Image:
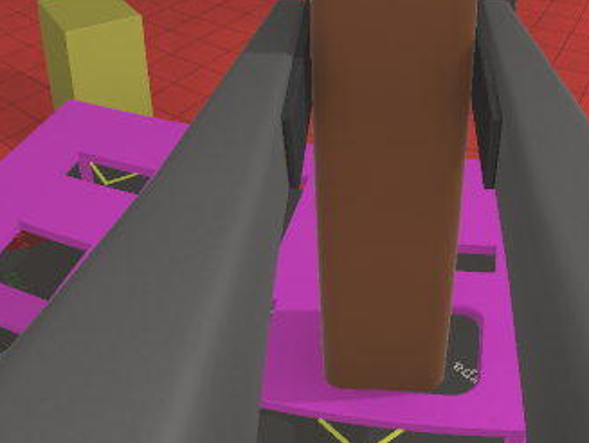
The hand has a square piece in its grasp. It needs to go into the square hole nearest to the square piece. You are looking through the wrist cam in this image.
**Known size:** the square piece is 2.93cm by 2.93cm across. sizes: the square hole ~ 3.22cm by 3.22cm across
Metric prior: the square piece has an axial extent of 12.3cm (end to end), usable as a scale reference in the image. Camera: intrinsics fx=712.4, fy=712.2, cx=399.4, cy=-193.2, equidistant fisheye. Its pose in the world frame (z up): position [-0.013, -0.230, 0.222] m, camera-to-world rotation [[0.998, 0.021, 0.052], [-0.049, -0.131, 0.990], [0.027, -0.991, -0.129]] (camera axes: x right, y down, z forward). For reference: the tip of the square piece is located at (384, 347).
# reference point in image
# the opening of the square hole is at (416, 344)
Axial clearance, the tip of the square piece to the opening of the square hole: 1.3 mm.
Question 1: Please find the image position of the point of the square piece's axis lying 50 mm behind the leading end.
(387, 208)

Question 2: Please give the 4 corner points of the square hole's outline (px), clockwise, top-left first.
(365, 296), (481, 306), (476, 395), (343, 381)

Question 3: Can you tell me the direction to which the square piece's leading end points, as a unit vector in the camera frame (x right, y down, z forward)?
[-0.03, 0.99, 0.13]

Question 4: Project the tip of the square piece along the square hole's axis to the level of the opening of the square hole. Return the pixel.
(384, 350)

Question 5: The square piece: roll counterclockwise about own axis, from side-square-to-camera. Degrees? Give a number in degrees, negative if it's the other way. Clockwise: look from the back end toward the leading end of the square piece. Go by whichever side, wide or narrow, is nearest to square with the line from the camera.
1

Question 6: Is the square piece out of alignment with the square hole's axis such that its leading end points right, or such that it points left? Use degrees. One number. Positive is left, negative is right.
0

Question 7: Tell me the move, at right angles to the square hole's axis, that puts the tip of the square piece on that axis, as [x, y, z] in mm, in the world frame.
[8.4, 2.1, 0.0]

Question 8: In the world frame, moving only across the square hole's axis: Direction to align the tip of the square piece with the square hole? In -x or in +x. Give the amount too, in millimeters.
+x, 8.4 mm

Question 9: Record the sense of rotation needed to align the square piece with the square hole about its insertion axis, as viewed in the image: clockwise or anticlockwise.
clockwise

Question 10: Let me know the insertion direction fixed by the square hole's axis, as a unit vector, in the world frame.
[0.00, 0.00, -1.00]

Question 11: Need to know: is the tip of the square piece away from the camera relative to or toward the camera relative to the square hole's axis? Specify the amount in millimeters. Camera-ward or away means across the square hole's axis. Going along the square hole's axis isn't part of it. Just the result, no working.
toward, 2.8 mm

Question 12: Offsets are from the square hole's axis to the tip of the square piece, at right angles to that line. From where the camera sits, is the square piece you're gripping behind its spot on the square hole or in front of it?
In front
